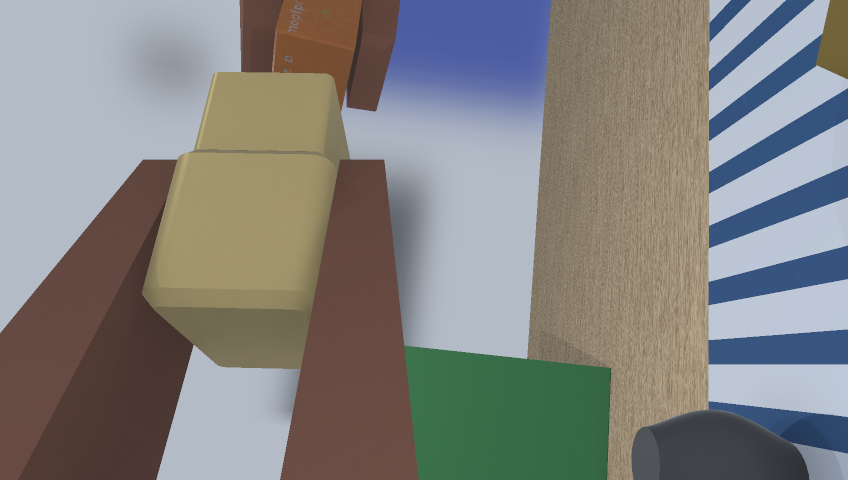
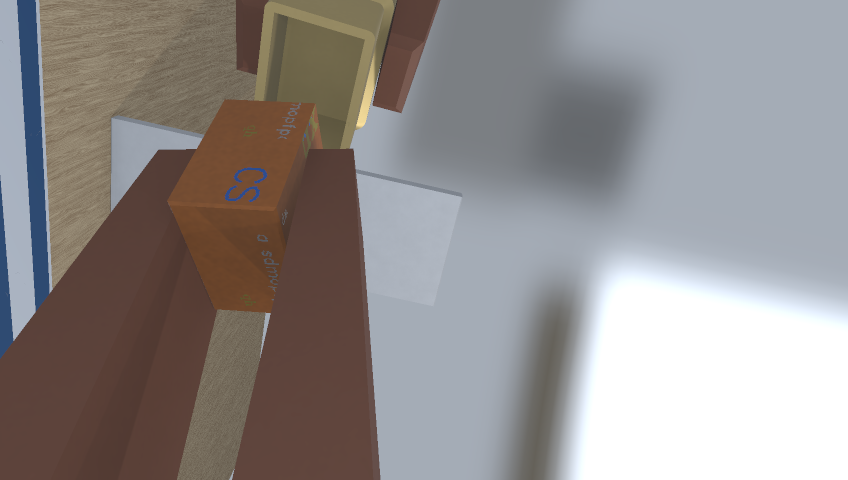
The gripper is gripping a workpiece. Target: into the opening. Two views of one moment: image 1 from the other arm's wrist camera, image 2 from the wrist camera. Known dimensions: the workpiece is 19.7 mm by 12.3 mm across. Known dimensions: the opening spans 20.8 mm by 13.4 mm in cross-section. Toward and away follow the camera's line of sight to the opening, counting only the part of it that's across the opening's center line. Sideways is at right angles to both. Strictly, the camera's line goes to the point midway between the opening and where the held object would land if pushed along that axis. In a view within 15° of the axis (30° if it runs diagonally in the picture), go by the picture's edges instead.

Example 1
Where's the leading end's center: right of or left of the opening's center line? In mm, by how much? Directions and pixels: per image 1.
Right, 1.8 mm

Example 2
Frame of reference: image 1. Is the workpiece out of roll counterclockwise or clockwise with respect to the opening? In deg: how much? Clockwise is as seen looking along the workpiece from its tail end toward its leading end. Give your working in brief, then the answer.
Across its leading end, its midline runs from (270, 79) to (344, 96)
Matched to the opening, that would run from (271, 87) to (345, 88)
So it's rolled about 16° counterclockwise
=> Counterclockwise, 16°

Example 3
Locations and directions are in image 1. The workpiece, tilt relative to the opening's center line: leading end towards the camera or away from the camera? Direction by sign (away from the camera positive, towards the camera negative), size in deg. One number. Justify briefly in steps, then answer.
Leading end at (308, 87)
20 mm back along its center line: (323, 15)
If it were straight, that would be at (321, 4)
The difference has a component of 10.2 px away from the camera
At about 4.24 px/mm, that's 10.2 / 4.24 = 2.4 mm
Its tail end leans asin(2.4 / 20) = 7° that way, so its leading end points towards the camera
=> -7

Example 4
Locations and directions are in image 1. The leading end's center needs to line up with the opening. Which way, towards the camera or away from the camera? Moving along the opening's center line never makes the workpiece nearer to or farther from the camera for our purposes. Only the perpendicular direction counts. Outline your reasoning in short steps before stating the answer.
Image 1: leading end at (308, 87), opening at (290, 129)
Image 2: leading end at (283, 158), opening at (308, 89)
Let g be the gap along the axis, d the offset away from image 1's camera, and s the offset to the right in image 1
s ≈ 1.8 mm
In image 1 it looks 7.3 mm out along the axis: 0.8 g - 0.6 d + 0.01 s = 7.3
In image 2 it looks 10.4 mm out along the axis: 0.48 g + 0.76 d + 0.43 s = 10.4
Solving: g = 12.6 mm, d = 4.7 mm
=> Towards

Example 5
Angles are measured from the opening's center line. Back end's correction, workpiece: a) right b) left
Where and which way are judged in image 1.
b

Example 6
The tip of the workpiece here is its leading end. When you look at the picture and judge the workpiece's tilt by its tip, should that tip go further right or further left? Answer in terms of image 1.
The tip should go further right.
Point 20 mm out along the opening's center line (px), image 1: (306, 32)
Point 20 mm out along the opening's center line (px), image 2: (277, 156)
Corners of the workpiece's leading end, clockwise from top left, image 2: (225, 97), (316, 101), (333, 209), (256, 205)
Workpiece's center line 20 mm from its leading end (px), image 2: (242, 260)
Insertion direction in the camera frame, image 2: [0.05, -0.64, 0.77]
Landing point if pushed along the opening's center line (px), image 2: (302, 116)
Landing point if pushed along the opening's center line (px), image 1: (298, 149)
